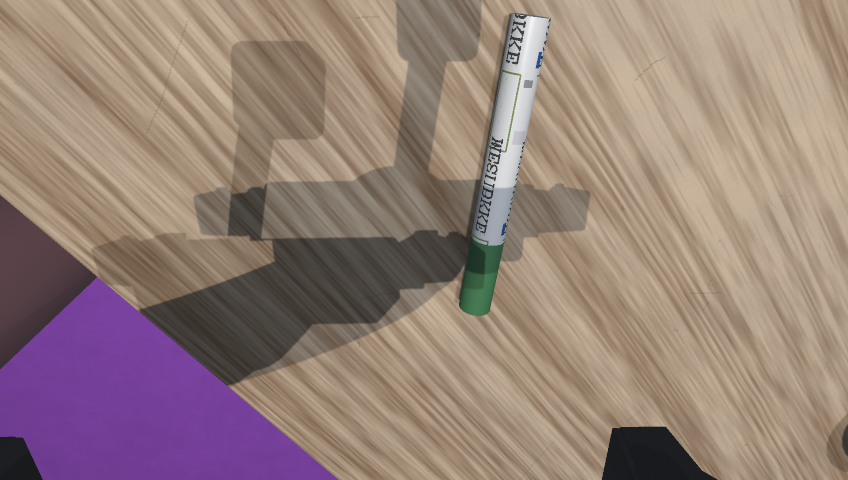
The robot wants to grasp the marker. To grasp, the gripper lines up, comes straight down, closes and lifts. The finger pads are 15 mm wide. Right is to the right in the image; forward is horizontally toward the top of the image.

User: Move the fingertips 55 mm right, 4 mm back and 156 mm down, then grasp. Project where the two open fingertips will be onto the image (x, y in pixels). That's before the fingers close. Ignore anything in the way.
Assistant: [383, 185] and [613, 183]

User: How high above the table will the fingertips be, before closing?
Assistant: 13 mm

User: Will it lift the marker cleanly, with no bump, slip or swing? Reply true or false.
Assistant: false

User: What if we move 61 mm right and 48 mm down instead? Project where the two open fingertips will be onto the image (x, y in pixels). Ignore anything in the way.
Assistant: [385, 313] and [773, 308]
